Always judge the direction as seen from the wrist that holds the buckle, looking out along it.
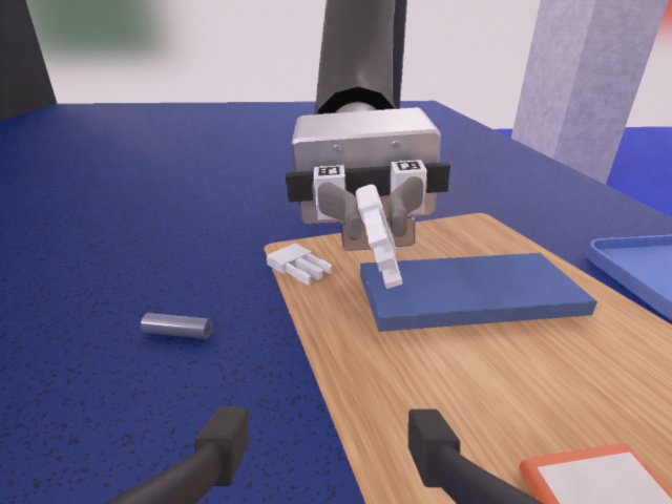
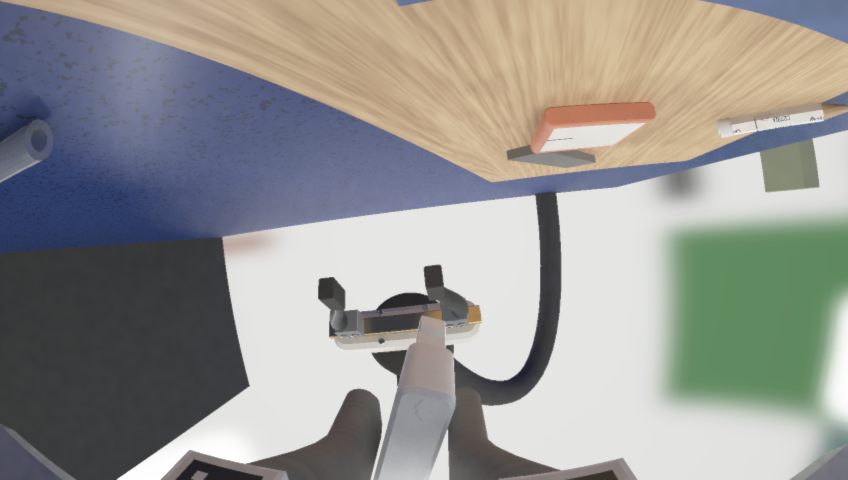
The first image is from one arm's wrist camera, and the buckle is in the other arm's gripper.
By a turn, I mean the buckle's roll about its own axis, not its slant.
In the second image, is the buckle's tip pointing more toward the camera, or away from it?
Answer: away

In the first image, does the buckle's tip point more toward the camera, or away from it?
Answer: toward

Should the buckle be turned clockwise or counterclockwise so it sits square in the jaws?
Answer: counterclockwise
